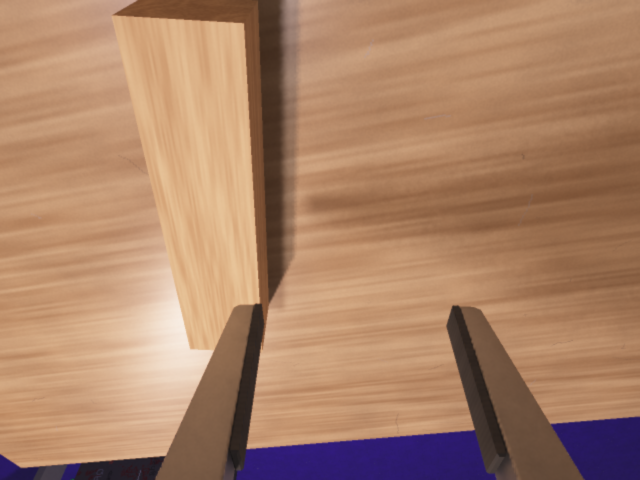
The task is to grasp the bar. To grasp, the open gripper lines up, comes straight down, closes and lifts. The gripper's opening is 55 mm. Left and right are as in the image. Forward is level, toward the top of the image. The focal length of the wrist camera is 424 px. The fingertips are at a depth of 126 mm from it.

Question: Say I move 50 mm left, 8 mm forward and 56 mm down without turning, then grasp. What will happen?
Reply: It's held firmly, and lifts cleanly.

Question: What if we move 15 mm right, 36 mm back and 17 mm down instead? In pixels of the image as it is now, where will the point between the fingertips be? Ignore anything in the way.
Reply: (388, 341)

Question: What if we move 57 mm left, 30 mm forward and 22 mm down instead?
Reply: (161, 186)

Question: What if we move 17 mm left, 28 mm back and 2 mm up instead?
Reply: (300, 372)

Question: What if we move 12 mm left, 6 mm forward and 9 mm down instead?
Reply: (316, 279)
